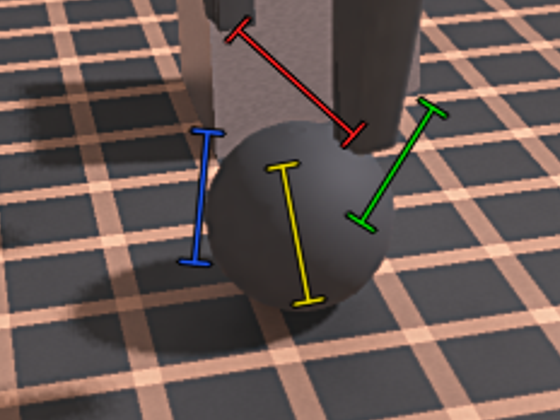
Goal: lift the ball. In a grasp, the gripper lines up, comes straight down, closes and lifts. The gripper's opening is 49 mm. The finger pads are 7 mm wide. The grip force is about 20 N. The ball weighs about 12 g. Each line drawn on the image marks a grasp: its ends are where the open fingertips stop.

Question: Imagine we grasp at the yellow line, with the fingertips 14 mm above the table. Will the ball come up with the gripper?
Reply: Yes.
